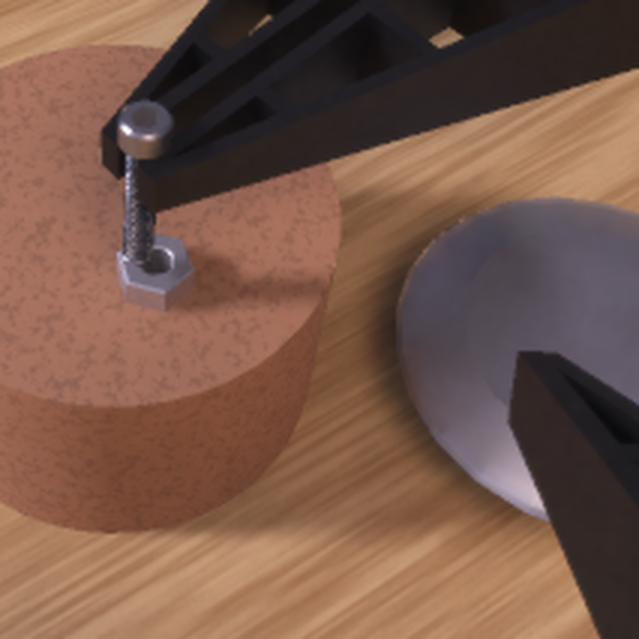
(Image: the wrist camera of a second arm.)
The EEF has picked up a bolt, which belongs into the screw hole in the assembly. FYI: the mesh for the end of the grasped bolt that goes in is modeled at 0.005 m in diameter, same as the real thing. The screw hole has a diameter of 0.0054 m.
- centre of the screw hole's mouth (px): [155, 260]
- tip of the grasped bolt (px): [137, 253]
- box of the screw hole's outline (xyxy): [139, 247, 172, 274]
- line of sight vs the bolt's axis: 39 degrees
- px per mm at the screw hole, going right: 6.1
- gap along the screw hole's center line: 4.7 mm
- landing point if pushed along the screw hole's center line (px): [137, 270]
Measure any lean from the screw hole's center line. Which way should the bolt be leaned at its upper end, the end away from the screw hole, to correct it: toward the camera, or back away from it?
Toward the camera
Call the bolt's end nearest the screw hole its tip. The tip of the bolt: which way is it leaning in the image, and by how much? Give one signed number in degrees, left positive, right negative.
2°
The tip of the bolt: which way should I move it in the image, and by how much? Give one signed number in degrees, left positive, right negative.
-2°
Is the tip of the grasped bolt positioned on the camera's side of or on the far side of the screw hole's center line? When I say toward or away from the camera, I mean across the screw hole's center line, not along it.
camera's side
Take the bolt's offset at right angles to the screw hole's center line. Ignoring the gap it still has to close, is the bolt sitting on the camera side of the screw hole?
Yes
